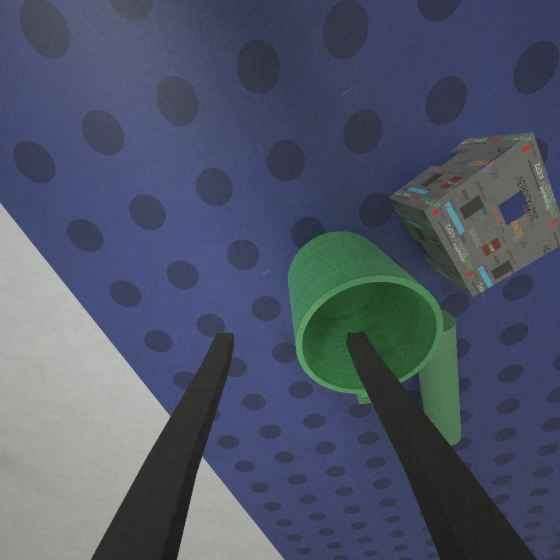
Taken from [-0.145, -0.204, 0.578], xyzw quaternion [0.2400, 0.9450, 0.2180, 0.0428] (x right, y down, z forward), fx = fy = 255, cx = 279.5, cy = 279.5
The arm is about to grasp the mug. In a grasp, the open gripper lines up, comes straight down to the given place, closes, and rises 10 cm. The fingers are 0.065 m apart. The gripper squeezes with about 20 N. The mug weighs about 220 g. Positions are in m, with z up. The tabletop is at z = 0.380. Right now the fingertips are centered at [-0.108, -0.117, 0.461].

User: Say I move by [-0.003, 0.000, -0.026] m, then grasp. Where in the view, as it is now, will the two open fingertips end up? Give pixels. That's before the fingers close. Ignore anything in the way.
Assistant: [243, 312] and [341, 312]

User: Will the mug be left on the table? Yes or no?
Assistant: No
